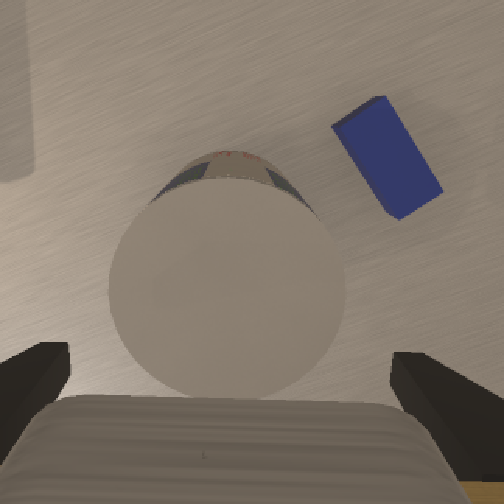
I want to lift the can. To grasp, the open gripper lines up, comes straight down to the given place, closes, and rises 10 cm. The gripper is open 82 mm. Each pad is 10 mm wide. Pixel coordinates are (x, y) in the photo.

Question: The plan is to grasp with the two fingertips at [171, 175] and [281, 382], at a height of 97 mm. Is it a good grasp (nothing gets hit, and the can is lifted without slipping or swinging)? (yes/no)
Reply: yes
